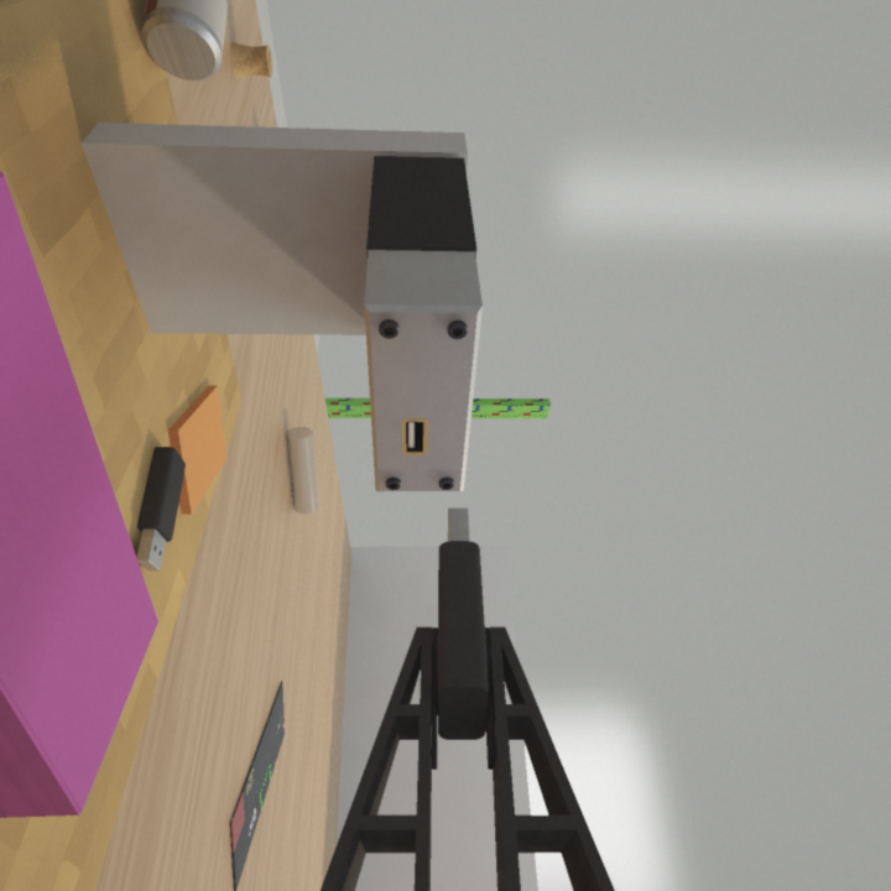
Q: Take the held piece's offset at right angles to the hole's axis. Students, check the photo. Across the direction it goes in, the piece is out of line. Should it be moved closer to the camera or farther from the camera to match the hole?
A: Farther

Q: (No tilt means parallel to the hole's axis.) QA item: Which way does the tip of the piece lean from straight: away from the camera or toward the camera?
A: The tip leans 10° away from the camera.

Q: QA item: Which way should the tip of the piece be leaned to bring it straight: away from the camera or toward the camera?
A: The tip should be leaned 10° toward the camera.

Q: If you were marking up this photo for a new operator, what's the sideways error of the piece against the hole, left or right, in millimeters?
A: Right, 10 mm

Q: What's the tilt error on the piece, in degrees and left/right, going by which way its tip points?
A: 2° right

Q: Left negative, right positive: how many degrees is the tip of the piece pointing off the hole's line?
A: 2°
